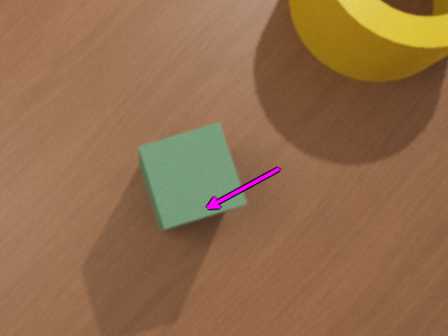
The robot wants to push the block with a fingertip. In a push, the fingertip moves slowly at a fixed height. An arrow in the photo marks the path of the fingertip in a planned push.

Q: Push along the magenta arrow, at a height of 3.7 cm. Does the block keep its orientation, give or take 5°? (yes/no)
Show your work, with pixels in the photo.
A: The push goes from (278, 169) to (208, 206).
In the photo, it goes mostly left.
The center of mass is at (186, 182).
The push's line passes below the center of mass.
Pushing left, below the center of mass, turns it clockwise.
Answer: no
